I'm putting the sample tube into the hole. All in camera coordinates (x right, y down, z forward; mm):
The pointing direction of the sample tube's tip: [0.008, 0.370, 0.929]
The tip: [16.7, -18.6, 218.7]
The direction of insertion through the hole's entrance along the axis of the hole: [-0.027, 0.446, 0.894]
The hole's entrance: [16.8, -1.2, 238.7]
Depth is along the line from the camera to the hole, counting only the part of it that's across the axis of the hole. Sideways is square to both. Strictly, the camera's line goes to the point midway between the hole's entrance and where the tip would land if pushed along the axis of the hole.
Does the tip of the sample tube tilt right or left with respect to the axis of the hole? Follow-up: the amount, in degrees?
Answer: right, 1.0°
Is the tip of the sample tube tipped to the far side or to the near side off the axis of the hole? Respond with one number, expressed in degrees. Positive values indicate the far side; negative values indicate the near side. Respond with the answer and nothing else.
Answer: 5.1
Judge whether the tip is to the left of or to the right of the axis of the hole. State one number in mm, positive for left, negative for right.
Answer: 2.1
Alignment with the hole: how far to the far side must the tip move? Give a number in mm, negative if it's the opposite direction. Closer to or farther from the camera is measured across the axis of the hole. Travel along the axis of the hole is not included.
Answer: -6.3
